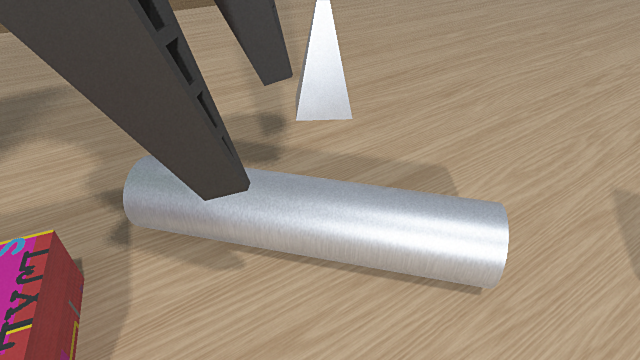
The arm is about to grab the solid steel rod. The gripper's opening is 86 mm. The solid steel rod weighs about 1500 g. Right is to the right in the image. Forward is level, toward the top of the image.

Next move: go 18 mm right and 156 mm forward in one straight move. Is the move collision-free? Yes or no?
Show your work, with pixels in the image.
Path of the gripper's tip: (259, 122) to (311, 22)
Height above the table: 69 mm to 69 mm
After 102 mm, a finger hits the steel pyramid at (313, 23).
Answer: No
